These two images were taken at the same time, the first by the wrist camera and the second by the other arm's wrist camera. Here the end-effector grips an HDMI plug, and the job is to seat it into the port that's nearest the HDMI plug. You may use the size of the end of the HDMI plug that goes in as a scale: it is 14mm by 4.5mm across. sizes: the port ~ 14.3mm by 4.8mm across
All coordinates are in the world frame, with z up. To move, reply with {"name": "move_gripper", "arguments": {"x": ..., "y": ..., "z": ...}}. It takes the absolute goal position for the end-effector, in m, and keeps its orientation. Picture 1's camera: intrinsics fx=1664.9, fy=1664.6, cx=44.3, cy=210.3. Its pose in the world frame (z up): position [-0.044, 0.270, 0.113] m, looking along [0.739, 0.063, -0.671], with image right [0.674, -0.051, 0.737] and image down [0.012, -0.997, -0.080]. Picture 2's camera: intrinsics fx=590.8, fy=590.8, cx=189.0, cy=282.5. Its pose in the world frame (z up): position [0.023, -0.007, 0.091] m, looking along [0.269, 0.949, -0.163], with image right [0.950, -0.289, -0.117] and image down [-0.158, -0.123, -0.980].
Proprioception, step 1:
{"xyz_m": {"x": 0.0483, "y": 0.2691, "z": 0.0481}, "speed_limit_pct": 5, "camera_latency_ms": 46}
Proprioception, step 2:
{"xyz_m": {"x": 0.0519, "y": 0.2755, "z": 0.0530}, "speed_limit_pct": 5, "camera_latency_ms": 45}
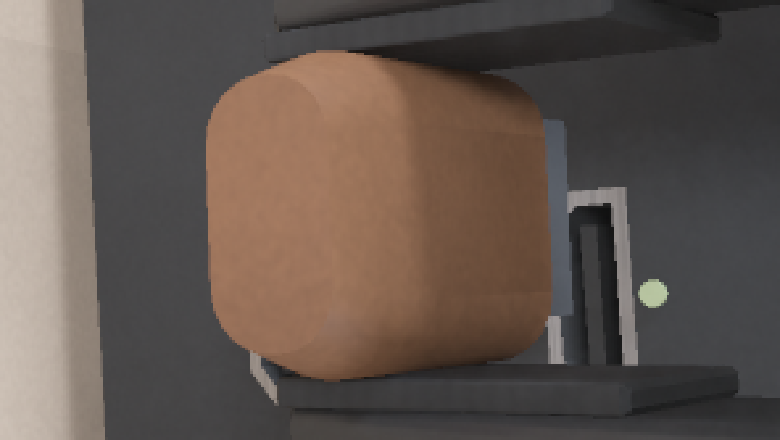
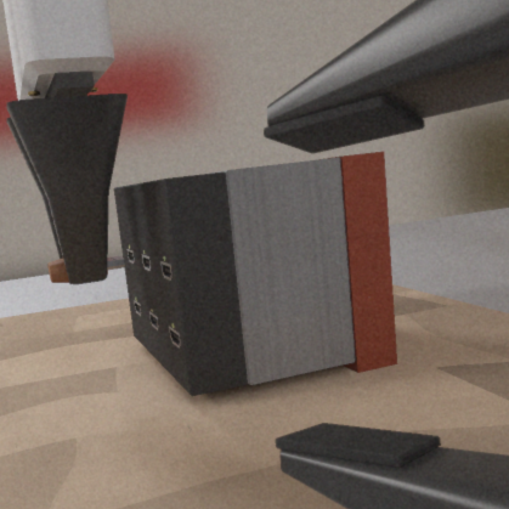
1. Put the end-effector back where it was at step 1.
{"name": "move_gripper", "arguments": {"x": 0.0483, "y": 0.2691, "z": 0.0481}}
